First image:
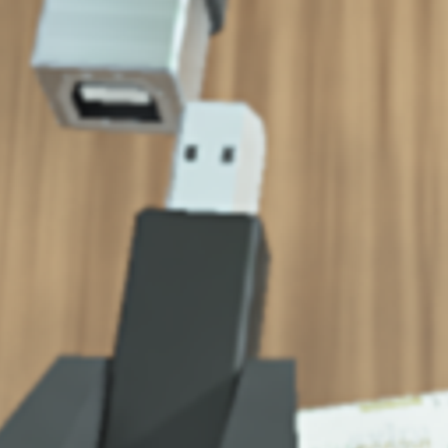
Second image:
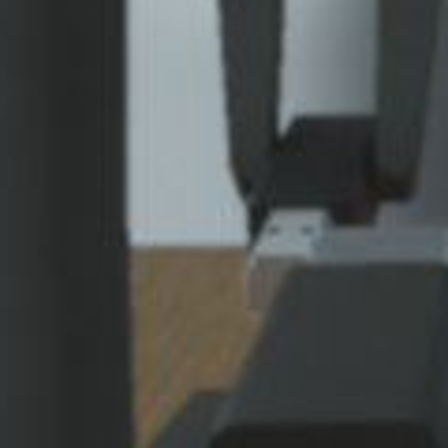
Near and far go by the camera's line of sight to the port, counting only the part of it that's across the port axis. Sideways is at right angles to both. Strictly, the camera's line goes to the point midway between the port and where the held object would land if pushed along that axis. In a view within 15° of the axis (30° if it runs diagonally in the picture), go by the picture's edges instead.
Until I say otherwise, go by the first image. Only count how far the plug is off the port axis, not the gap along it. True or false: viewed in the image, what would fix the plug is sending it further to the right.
False
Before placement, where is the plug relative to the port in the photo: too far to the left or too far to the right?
It's too far to the right.
